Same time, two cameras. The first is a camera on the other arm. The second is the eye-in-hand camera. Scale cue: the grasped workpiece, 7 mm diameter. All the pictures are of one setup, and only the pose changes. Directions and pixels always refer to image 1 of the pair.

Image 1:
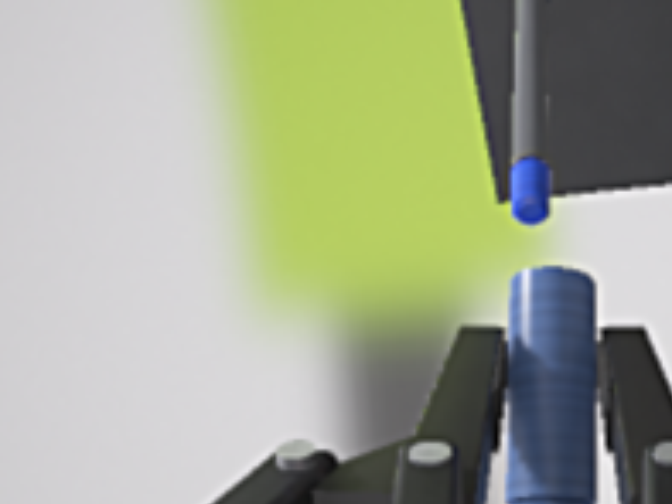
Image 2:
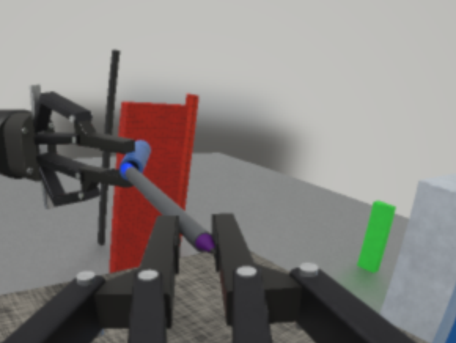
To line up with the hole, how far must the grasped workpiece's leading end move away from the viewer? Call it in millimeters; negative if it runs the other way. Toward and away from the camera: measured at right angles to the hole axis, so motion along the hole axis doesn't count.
0.5
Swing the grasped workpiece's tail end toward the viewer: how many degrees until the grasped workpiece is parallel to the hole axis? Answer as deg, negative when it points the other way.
20.6
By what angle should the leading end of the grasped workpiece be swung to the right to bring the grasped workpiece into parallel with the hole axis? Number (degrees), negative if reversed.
-0.9
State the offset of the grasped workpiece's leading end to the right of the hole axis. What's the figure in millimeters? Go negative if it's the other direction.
-3.8
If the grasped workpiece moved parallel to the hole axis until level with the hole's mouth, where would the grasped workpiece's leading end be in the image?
(530, 282)
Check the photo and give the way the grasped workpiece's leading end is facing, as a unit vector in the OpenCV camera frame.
[0.02, 0.74, -0.67]

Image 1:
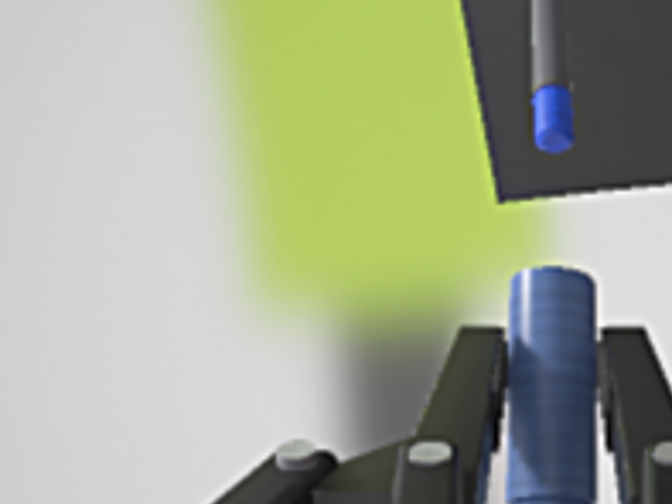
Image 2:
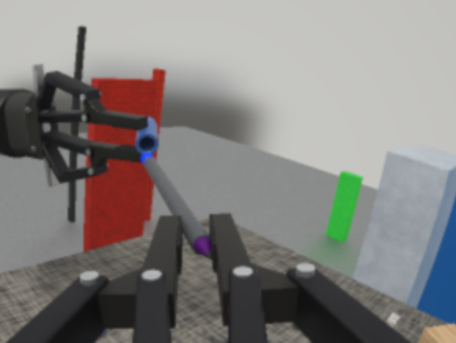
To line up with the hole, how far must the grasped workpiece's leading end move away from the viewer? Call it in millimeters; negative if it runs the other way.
0.2
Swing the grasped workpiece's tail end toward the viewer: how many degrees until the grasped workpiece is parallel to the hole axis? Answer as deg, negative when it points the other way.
9.2
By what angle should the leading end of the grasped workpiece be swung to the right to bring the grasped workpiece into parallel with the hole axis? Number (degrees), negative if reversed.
-2.1
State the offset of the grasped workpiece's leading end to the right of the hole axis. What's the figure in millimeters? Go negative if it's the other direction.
0.4
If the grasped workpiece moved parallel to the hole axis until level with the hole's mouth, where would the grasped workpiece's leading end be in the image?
(554, 283)
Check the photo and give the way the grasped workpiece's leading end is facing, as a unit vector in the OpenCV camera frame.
[0.03, 0.86, -0.51]
